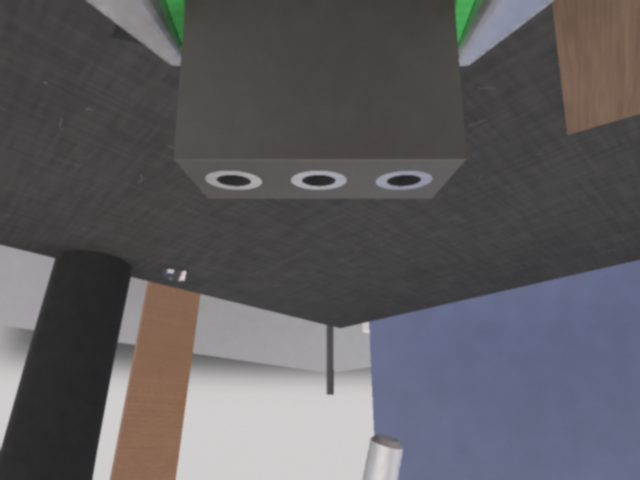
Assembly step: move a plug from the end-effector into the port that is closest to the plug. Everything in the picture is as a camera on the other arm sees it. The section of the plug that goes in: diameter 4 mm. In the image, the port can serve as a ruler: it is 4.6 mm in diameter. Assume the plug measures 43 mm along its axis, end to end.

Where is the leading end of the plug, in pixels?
(387, 437)
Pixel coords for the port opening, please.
(403, 180)
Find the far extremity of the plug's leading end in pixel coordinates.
(387, 435)
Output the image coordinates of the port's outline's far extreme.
(403, 185)
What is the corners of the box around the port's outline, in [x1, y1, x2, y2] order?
[386, 174, 421, 185]
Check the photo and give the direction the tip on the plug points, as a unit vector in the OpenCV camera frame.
[0.23, -0.96, 0.18]
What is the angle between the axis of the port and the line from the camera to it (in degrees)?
70.8
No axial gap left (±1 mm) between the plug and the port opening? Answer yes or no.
No
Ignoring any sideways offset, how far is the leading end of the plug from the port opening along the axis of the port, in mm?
32.7 mm
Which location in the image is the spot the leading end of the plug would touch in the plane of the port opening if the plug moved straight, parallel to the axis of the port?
(380, 179)
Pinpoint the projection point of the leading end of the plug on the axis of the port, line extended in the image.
(414, 436)
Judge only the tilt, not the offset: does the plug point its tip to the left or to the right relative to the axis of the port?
Right
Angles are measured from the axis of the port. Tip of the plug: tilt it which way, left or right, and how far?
13.1° to the left
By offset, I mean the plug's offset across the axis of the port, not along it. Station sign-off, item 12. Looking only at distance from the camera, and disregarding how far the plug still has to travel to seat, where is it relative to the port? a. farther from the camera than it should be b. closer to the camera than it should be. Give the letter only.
b
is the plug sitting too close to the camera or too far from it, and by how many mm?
too close to the camera, 1.0 mm
